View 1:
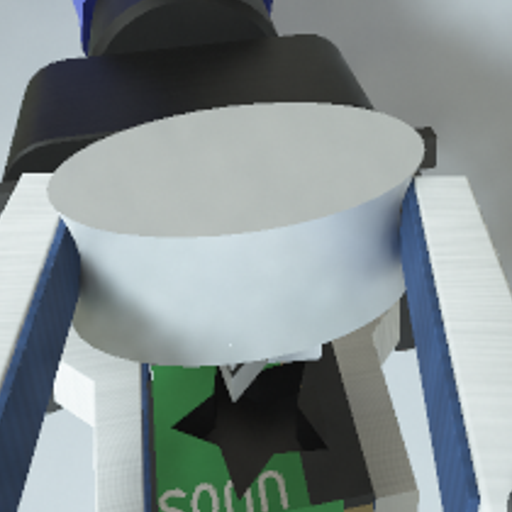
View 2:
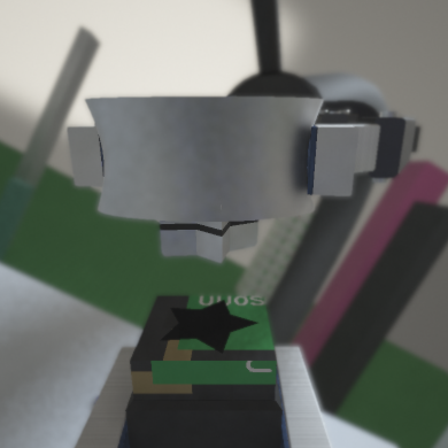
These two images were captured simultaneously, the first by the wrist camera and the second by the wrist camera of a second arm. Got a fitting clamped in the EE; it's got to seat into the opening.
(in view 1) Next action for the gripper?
It's lined up and straight, so push it straight in.
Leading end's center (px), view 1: (247, 329)
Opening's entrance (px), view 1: (252, 412)
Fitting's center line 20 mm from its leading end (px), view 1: (243, 224)
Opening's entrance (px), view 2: (207, 322)
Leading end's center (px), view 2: (207, 246)
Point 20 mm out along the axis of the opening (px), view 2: (205, 244)
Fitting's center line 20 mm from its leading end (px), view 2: (205, 154)
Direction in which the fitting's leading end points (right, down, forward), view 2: [0.00, 0.95, 0.32]
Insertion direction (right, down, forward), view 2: [0.00, 0.95, 0.32]
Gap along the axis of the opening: 19 mm
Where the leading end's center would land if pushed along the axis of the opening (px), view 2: (209, 322)
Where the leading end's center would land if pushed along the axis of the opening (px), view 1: (250, 414)
